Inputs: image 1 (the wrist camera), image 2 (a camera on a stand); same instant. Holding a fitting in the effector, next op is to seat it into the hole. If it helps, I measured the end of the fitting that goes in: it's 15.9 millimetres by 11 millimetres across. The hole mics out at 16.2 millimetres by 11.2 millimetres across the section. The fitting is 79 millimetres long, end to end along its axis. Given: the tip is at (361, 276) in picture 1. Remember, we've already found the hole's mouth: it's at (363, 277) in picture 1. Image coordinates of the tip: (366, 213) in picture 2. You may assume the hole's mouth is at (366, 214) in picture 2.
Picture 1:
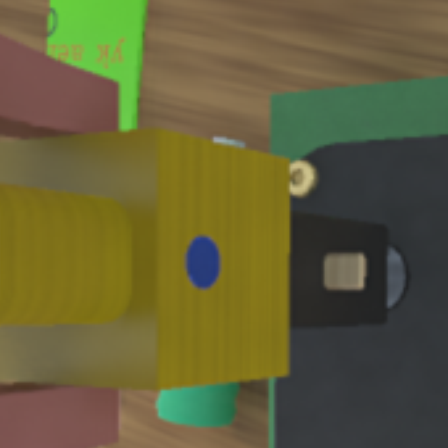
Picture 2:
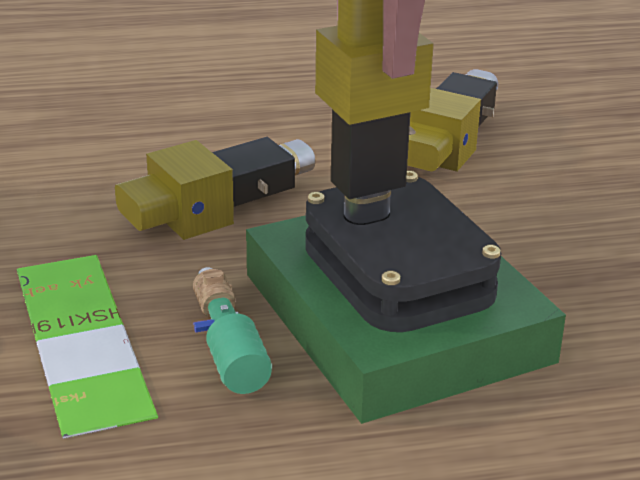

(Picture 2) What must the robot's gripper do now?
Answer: It's lined up and straight, so slide it straight in.

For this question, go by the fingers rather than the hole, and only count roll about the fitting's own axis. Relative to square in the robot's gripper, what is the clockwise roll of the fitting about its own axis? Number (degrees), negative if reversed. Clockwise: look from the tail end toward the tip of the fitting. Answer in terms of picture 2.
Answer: 0
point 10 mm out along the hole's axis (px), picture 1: (330, 275)
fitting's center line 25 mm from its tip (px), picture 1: (270, 272)
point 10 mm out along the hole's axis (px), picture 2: (367, 188)
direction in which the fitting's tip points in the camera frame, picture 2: [-0.01, 0.85, 0.53]
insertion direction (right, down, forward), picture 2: [-0.01, 0.85, 0.53]
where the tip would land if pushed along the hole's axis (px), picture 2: (366, 214)
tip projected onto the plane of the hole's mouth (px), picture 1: (363, 277)
